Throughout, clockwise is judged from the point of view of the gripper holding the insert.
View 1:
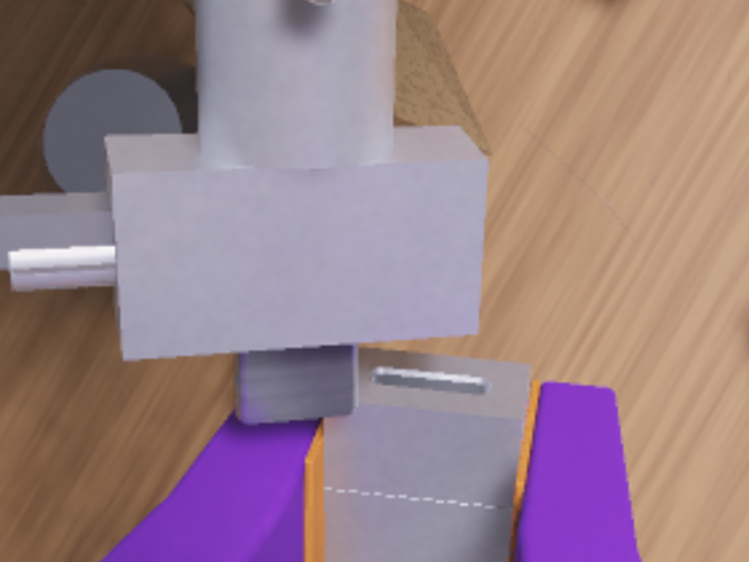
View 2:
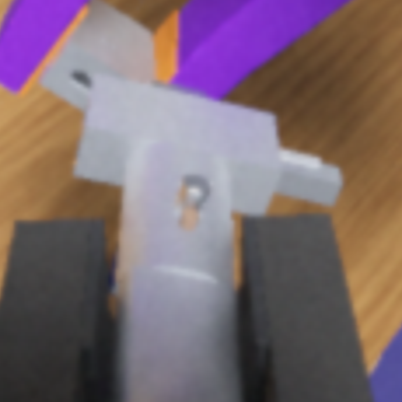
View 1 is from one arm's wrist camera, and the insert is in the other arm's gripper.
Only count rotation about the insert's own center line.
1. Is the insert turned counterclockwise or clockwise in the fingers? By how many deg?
Clockwise, 16 deg

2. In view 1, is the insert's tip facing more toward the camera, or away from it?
Away

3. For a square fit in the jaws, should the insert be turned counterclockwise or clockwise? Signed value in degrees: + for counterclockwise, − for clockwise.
16
